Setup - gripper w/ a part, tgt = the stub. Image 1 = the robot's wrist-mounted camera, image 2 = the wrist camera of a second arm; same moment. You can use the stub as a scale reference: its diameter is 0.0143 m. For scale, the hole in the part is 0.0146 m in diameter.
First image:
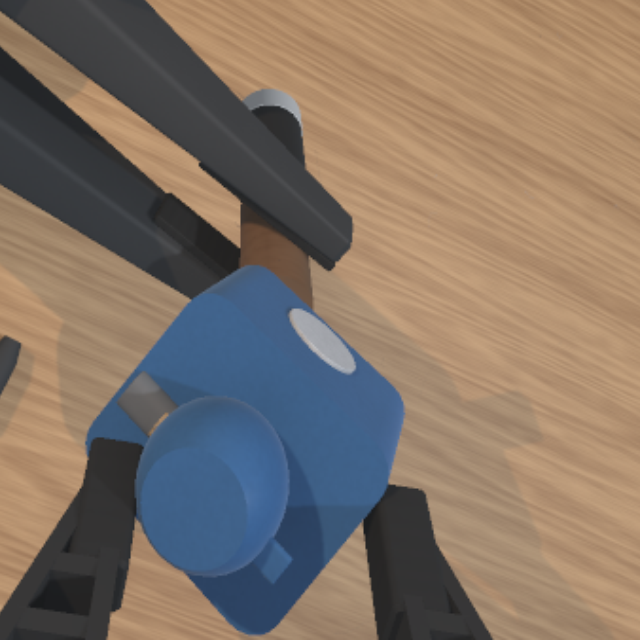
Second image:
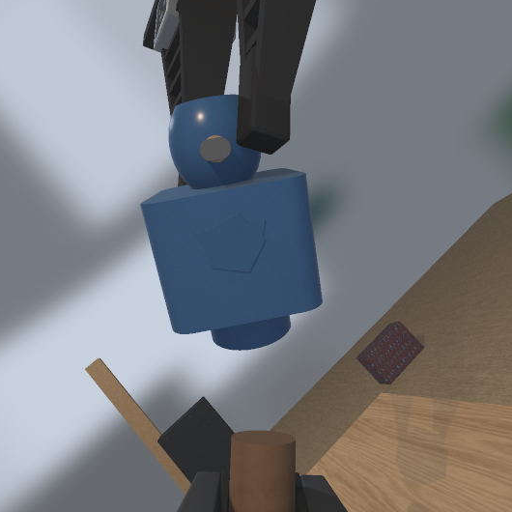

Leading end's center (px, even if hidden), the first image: x=284, y=383
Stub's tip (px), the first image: x=276, y=306
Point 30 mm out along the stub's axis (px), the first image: x=281, y=435
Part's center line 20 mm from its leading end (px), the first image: x=255, y=423
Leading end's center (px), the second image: x=251, y=330
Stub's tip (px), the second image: x=263, y=437
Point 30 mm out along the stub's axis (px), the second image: x=267, y=302
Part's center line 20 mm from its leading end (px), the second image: x=235, y=247
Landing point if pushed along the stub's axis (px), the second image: x=247, y=438
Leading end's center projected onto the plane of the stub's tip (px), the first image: x=280, y=289
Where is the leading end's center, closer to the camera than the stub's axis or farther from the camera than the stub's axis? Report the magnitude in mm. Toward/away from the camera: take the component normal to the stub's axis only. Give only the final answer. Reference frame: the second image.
1.9 mm closer
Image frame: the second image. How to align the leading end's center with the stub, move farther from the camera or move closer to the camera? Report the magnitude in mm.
1.9 mm farther
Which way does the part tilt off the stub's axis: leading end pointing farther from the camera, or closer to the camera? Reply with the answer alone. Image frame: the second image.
Farther
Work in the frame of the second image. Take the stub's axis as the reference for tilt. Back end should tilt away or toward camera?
away
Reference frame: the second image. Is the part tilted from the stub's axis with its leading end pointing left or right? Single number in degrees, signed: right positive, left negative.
+11
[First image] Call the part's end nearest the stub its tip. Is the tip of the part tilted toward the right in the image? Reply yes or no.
yes
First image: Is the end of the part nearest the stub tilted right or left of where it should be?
right
